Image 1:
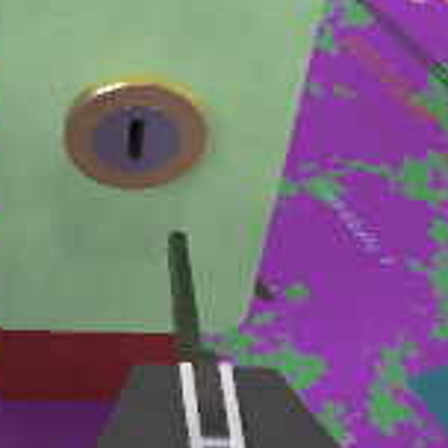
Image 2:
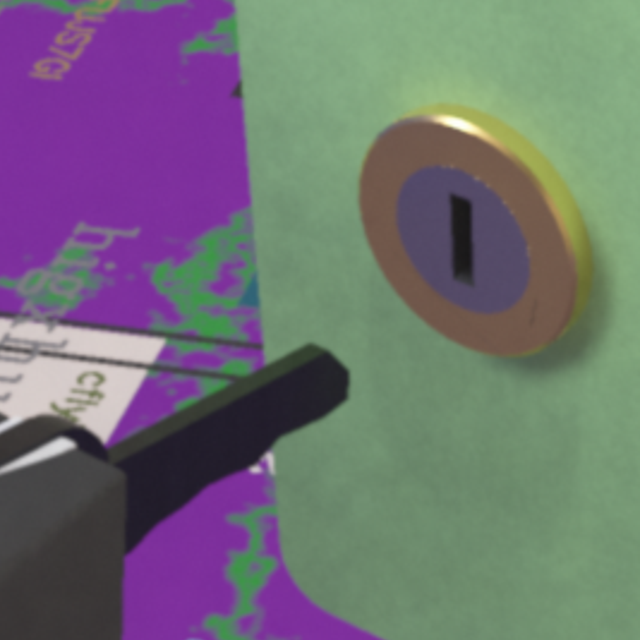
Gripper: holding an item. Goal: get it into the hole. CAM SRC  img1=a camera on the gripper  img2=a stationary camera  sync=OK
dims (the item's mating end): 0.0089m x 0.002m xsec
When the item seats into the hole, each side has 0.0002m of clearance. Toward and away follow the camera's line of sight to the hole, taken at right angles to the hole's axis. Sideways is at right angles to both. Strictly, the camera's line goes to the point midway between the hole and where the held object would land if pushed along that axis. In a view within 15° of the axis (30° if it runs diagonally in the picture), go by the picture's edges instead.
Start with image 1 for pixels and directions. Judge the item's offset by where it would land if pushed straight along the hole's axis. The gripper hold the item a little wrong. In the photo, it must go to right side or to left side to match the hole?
Left side
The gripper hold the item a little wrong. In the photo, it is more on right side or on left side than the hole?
Right side
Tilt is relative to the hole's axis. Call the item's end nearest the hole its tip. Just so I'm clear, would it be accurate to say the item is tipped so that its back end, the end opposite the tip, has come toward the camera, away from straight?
Yes
